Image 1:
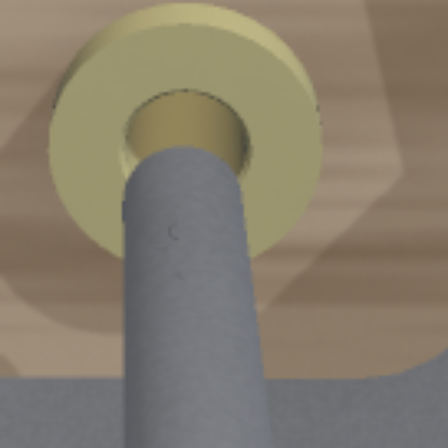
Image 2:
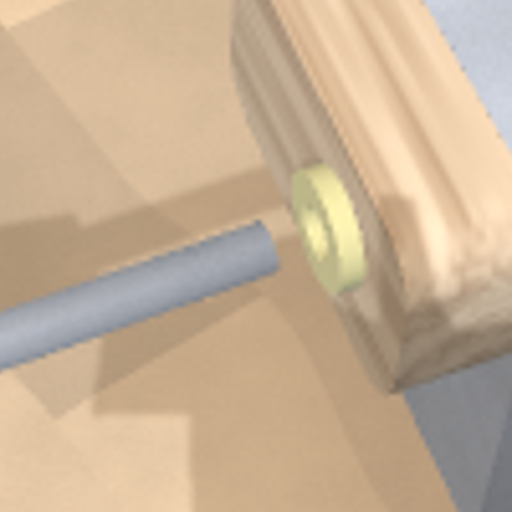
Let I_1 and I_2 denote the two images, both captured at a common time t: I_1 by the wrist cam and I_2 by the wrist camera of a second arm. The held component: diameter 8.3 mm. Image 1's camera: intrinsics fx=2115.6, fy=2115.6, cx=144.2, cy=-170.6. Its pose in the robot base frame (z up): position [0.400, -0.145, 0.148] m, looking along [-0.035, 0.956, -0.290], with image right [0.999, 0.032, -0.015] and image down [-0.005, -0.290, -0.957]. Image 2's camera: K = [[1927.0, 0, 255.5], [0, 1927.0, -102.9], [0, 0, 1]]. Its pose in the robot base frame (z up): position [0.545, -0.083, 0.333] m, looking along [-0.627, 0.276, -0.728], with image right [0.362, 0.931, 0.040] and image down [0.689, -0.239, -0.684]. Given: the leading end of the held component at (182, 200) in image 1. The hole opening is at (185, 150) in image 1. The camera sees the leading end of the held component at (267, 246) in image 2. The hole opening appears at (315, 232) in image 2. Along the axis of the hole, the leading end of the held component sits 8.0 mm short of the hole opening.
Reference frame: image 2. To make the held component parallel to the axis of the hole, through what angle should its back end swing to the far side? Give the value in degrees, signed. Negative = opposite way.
1
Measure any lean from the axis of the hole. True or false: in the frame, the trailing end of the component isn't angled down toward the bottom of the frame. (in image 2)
False
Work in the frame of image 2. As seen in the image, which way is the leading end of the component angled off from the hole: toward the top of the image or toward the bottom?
top
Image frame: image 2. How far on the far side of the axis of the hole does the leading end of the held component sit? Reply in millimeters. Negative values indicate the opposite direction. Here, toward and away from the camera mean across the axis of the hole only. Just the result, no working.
0.0
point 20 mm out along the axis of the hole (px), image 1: (180, 287)
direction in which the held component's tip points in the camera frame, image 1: [-0.01, -0.29, 0.96]
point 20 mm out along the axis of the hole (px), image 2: (194, 270)
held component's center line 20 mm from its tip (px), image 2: (146, 289)
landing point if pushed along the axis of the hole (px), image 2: (315, 231)
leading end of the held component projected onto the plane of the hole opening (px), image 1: (184, 150)
